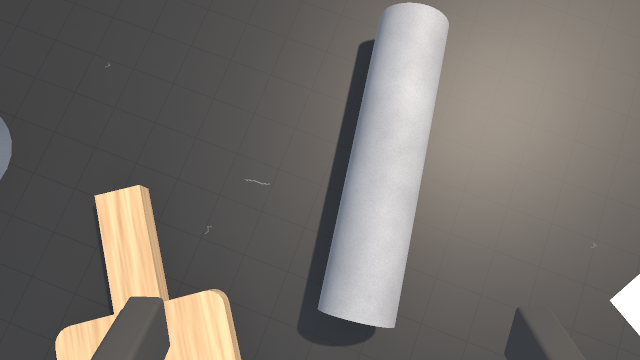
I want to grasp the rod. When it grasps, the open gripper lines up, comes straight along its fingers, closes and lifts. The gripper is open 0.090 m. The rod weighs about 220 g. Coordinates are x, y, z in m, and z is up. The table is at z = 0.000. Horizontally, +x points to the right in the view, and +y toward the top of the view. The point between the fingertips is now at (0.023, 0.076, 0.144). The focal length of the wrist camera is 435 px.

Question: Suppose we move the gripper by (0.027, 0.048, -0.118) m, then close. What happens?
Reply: It's held firmly, and lifts cleanly.

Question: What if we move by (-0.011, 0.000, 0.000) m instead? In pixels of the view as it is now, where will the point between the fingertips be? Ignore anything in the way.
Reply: (295, 326)

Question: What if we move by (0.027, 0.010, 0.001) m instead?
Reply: (441, 286)
